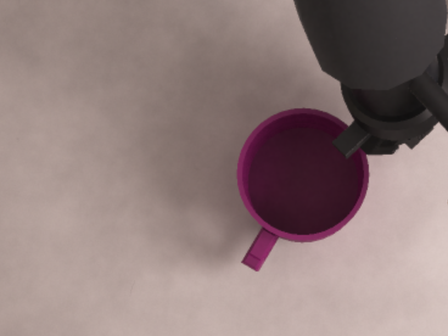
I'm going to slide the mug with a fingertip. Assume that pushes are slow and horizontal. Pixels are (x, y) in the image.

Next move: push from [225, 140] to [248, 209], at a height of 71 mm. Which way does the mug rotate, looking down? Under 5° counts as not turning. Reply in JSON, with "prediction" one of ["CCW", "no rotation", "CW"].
{"prediction": "CCW"}
